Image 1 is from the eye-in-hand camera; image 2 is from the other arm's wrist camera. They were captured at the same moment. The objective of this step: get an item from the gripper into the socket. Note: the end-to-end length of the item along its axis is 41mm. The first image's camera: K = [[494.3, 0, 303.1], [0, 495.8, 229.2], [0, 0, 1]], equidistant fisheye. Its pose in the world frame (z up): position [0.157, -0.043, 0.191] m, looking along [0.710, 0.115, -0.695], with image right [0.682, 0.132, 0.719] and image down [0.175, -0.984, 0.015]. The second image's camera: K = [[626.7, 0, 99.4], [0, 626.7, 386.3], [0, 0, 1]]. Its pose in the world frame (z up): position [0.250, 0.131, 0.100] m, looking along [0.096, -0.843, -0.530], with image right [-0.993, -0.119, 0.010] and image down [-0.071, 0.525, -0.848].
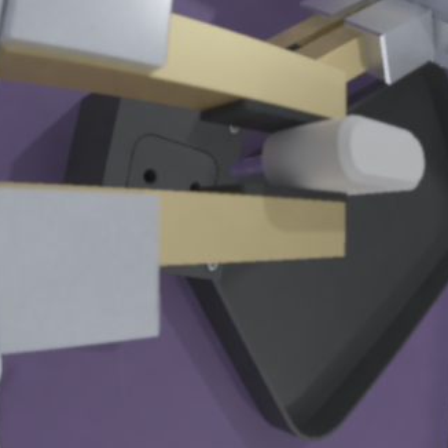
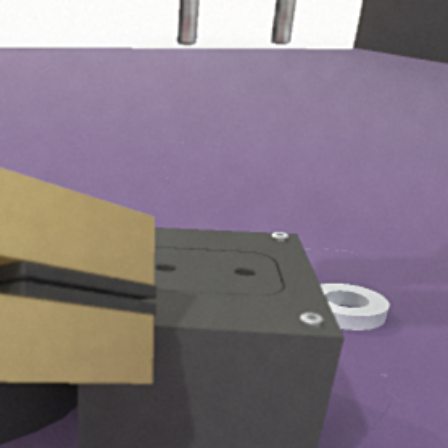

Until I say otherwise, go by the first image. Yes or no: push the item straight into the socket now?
No. Twist the item 10 degrees clockwise, as seen from its rear end. Shift the item 0.9 mm further from the camera. Then slide it straight in.
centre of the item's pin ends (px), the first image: (262, 172)
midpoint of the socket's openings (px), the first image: (173, 183)
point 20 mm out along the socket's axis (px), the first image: (206, 179)
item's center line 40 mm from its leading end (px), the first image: (387, 154)
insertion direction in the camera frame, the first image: [-0.72, -0.02, 0.69]
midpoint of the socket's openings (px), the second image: (205, 269)
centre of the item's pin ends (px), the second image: (233, 44)
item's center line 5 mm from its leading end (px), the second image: (236, 15)
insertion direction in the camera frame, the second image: [-0.01, 0.85, 0.53]
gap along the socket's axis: 47.8 mm
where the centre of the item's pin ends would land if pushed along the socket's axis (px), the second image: (209, 269)
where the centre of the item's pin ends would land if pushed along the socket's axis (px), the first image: (171, 182)
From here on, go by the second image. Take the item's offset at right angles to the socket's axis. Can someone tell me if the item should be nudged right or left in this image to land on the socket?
It should be nudged left.
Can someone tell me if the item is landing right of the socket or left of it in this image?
It's landing right of it.
